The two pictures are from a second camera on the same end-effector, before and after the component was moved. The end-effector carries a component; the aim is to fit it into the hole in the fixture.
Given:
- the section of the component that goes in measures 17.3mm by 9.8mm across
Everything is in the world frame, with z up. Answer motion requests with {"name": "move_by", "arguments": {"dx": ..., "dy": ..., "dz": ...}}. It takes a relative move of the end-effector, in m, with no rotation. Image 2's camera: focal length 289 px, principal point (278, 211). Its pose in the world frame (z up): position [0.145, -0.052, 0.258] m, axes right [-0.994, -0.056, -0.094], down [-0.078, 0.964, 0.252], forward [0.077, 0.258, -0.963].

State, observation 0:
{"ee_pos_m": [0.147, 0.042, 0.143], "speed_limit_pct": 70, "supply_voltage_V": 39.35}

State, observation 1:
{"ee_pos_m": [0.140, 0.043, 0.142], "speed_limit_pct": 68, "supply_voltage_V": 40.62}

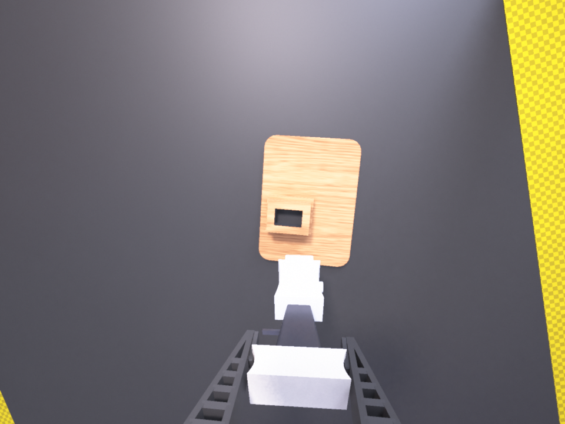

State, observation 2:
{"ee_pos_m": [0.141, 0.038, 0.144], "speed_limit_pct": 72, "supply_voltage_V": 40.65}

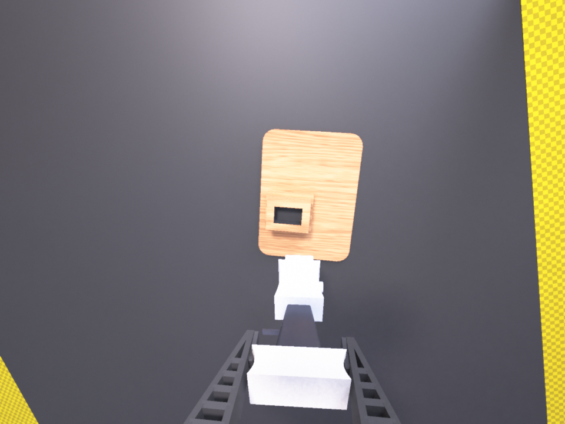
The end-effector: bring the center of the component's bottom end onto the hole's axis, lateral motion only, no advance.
{"name": "move_by", "arguments": {"dx": 0.010, "dy": -0.023, "dz": 0.000}}

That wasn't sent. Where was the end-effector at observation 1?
[0.140, 0.043, 0.142]

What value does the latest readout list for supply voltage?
40.65 V
